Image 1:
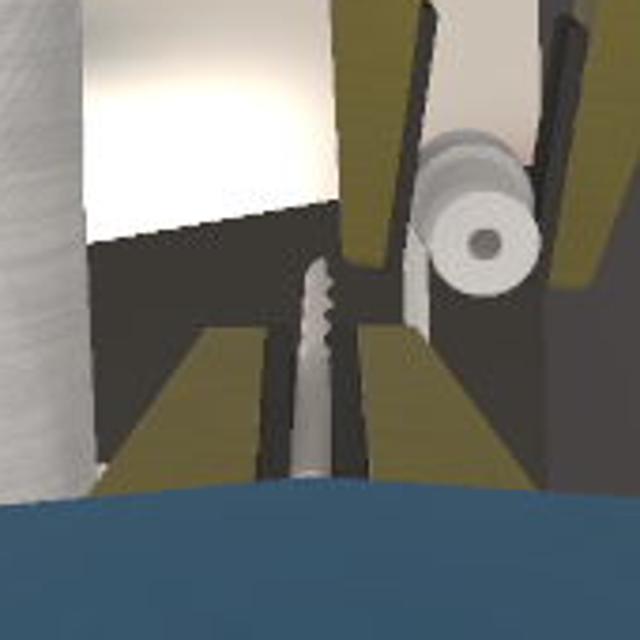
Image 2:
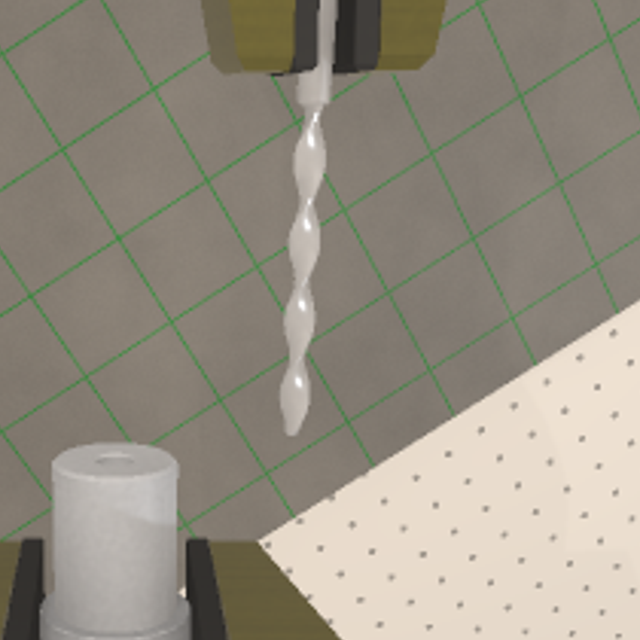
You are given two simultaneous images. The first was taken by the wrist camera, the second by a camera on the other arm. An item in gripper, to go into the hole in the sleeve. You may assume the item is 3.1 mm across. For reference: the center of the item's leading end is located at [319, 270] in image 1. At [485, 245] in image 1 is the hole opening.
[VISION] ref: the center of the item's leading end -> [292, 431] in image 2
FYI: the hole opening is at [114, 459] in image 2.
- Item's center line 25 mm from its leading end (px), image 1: [316, 343]
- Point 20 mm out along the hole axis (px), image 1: [507, 307]
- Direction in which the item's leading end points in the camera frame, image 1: [0.00, -0.22, 0.97]
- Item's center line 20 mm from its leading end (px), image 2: [304, 233]
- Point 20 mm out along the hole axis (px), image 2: [114, 254]
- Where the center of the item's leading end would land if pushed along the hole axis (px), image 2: [291, 445]
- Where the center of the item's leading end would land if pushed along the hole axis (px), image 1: [319, 266]
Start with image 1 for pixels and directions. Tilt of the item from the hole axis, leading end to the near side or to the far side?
Far side
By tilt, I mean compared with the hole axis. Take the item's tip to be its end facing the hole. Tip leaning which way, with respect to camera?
Away from the camera.
